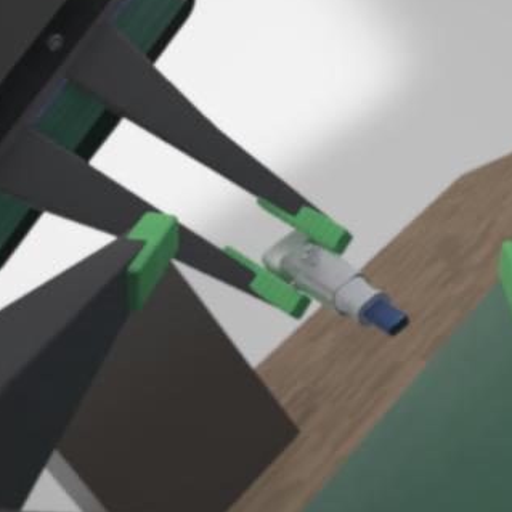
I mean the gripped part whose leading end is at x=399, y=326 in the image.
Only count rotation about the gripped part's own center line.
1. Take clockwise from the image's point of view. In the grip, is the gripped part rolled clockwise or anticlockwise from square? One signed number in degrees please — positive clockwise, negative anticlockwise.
22

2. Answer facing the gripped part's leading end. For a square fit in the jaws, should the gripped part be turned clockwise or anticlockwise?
anticlockwise

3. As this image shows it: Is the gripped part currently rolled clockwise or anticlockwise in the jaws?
clockwise

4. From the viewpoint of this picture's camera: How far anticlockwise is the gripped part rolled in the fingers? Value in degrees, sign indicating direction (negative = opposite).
-22
